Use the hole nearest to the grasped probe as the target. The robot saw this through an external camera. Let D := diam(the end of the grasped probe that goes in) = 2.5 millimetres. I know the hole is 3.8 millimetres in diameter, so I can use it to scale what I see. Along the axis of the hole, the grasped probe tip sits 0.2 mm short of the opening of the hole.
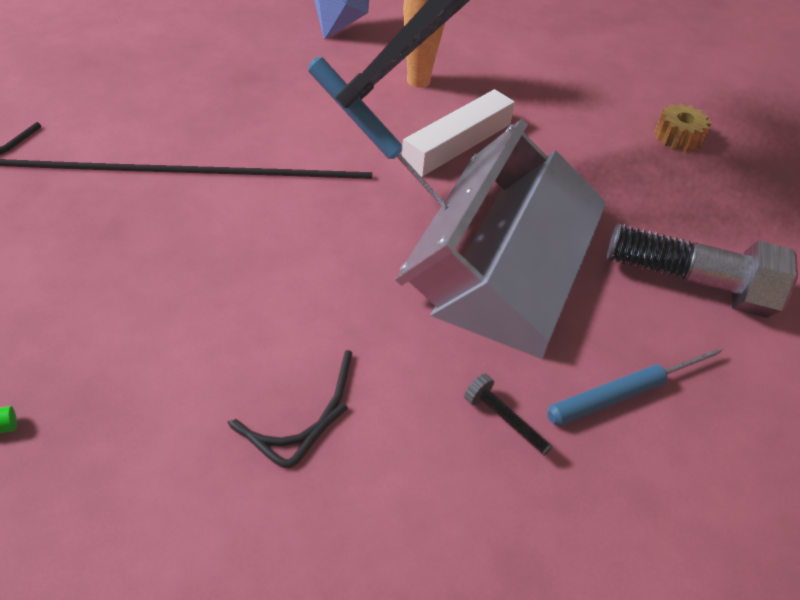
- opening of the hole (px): (447, 206)
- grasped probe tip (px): (446, 207)
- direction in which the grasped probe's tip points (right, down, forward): [0.68, 0.72, 0.14]
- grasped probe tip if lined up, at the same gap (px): (447, 206)
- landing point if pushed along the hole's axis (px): (446, 208)
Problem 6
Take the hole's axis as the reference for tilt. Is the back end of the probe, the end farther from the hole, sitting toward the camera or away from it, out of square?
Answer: Away from it
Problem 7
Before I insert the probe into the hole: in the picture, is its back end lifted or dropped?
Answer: Lifted
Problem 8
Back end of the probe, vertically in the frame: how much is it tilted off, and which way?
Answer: 4°, up
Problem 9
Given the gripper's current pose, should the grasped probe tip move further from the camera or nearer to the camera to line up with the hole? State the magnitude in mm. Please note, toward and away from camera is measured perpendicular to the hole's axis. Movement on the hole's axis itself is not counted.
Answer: Unclear from this view: probably between 8.0 mm nearer and 3.0 mm further. A closer look or another angle would help.
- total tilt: 7°
